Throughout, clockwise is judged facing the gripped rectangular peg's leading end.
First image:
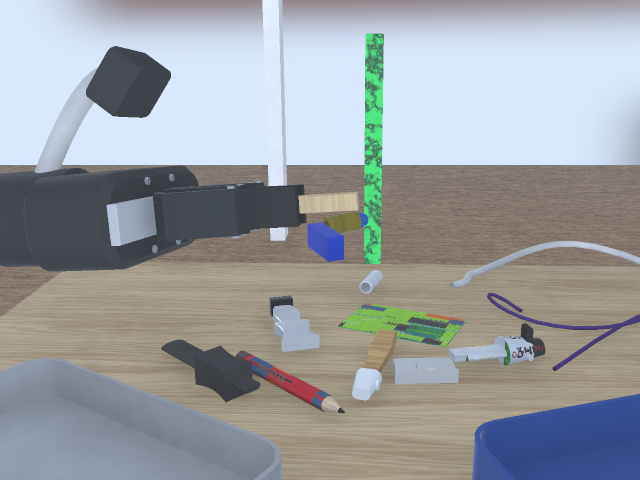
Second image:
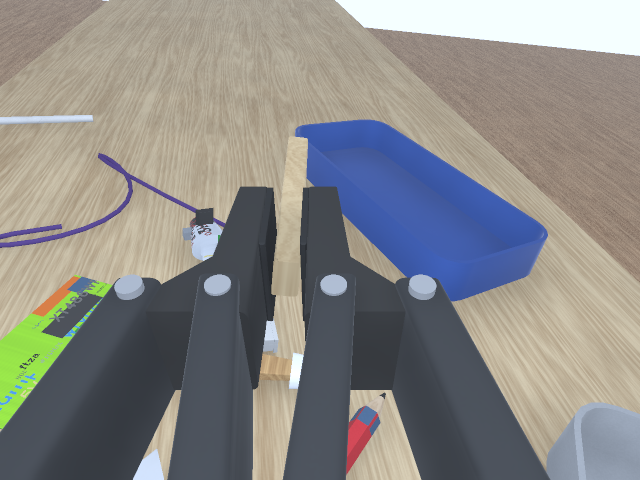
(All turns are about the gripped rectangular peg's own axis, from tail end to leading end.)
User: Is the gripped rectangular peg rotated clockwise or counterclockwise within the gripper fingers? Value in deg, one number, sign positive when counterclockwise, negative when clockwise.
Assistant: 7
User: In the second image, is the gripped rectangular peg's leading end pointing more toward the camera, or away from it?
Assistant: Away
